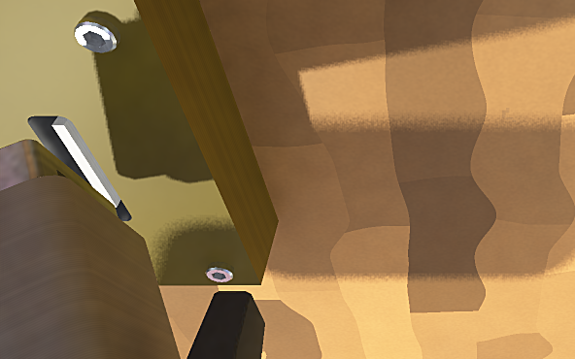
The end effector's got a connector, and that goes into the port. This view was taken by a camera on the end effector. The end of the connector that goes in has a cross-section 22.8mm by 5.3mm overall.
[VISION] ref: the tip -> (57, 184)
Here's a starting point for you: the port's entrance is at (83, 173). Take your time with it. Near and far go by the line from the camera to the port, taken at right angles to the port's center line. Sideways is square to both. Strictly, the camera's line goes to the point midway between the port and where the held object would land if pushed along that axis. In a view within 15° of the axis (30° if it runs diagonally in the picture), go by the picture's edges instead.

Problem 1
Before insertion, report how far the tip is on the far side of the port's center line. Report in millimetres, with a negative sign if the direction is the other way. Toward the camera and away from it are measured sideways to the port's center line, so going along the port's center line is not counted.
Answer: -7

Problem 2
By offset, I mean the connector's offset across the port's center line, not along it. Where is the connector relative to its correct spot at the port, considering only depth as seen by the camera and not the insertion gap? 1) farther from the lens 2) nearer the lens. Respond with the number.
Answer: 2

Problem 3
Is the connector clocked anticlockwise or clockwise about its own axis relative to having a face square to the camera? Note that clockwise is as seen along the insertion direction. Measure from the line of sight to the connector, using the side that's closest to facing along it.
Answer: Anticlockwise

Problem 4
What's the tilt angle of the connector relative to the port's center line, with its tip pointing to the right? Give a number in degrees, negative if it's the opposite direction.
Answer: -34

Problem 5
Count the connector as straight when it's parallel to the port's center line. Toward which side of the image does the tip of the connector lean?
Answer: Left

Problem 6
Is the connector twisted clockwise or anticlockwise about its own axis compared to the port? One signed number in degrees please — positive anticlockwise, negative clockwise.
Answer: 0
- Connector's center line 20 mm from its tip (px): (92, 333)
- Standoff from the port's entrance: 7 mm
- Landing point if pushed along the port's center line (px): (84, 140)
